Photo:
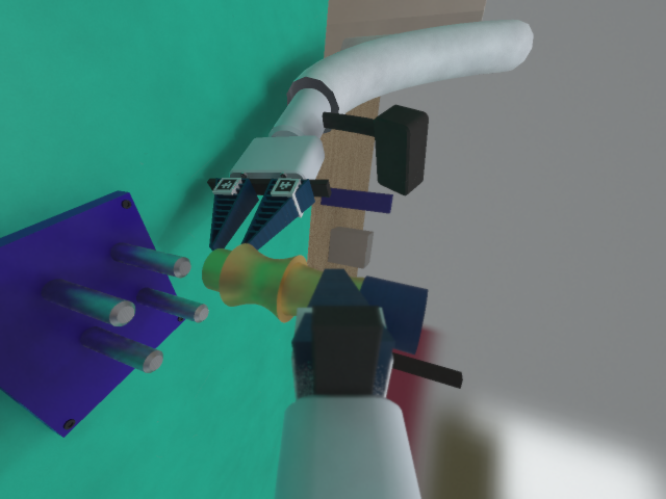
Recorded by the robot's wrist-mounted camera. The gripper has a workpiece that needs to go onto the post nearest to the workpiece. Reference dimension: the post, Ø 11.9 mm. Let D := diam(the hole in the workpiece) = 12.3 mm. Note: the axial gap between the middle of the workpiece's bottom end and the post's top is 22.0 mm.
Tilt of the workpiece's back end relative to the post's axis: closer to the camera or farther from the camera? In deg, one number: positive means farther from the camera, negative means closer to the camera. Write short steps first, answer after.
If it were straight, the workpiece would be seen about 51° from end-on
It's seen about 53° from end-on
Its back end leans 53 - 51 = 2° farther from the camera, so its leading end points closer to the camera
So: +2
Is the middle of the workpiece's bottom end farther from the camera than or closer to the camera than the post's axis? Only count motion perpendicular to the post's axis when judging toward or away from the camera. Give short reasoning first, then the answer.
Leading end at (216, 268), post at (185, 268)
Gap along the axis ≈ 22.0 mm
Pushed straight on, it lands at (184, 261)
Its miss has a component of 2.9 px closer to the camera
Scale that way ≈ 1.39 px/mm
Offset = 2.9 / 1.39 = 2.1 mm
So: Closer
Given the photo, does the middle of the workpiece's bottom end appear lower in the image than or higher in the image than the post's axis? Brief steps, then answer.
Leading end at (216, 268), post at (185, 268)
Gap along the axis ≈ 22.0 mm
Pushed straight on, it lands at (184, 261)
Its miss has a component of 6.8 px up in the image
Scale that way ≈ 1.84 px/mm
Offset = 6.8 / 1.84 = 3.7 mm
So: Higher
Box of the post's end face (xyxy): [179, 261, 190, 275]
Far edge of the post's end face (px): (190, 269)
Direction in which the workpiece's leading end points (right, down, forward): [-0.93, -0.19, 0.30]
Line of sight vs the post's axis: 46°
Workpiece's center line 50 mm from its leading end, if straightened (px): (303, 289)
